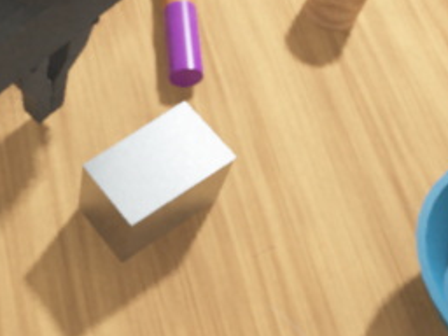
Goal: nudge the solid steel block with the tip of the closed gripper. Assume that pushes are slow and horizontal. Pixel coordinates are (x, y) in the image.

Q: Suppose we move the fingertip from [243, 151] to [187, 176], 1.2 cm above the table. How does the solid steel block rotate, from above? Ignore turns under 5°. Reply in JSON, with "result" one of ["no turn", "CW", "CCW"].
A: {"result": "no turn"}
